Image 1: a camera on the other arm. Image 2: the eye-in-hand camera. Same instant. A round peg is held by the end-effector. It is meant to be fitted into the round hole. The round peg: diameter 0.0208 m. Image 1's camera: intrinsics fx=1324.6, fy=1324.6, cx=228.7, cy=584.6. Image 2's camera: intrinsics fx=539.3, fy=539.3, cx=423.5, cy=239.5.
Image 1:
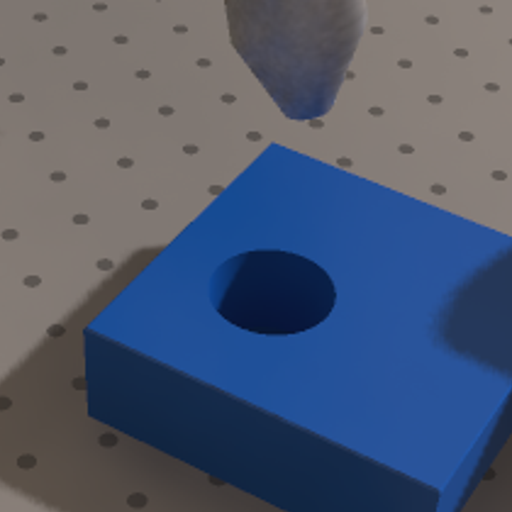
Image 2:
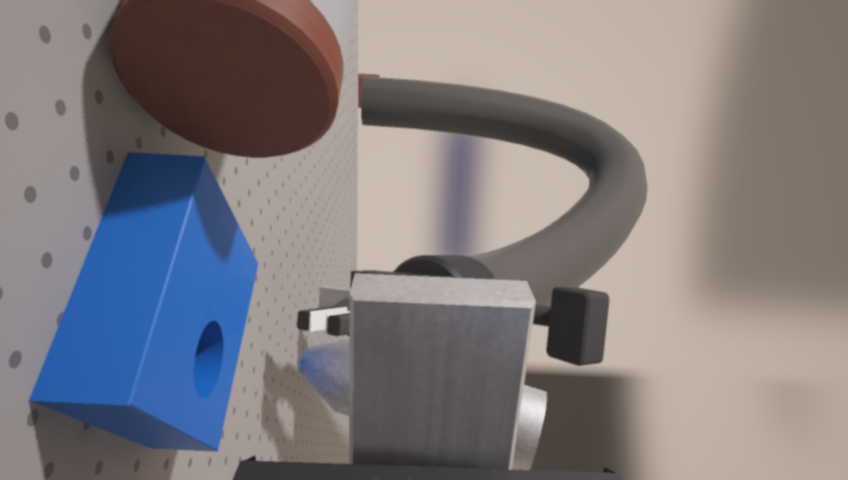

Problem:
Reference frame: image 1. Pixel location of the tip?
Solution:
(307, 109)

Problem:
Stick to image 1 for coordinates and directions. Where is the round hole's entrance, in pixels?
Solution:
(272, 291)

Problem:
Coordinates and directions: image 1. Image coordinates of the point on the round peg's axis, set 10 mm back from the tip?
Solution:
(300, 45)

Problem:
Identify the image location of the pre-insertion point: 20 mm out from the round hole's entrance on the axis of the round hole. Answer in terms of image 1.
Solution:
(281, 192)

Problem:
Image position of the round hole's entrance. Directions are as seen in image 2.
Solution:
(209, 358)

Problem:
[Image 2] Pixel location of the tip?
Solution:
(305, 358)

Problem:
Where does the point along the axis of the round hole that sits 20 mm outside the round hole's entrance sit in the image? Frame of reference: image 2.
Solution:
(279, 362)

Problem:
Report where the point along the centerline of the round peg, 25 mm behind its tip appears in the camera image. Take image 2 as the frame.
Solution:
(392, 386)

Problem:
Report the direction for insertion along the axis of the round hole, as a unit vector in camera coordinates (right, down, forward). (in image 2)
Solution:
[-1.00, -0.05, -0.01]

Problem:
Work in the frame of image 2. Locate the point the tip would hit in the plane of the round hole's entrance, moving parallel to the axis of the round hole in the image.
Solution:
(197, 353)

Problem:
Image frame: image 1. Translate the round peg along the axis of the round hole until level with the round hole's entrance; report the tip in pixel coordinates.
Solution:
(292, 258)

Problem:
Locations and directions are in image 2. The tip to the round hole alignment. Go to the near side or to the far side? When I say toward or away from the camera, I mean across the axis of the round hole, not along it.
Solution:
Far side

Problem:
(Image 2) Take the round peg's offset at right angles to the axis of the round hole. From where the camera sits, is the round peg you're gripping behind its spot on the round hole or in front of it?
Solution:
In front

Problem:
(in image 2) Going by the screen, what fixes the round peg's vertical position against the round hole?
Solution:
Bring it lower

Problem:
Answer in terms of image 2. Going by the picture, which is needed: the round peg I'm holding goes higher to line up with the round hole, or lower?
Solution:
lower

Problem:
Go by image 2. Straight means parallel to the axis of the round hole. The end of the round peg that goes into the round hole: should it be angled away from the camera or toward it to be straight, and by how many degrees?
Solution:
Toward the camera, 8.1°

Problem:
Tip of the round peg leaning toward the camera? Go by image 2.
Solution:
No

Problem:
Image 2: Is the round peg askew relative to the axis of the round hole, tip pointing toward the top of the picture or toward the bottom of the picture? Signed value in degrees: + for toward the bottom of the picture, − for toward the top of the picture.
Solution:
-14.0

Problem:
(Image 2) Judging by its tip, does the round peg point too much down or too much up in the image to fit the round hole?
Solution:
up
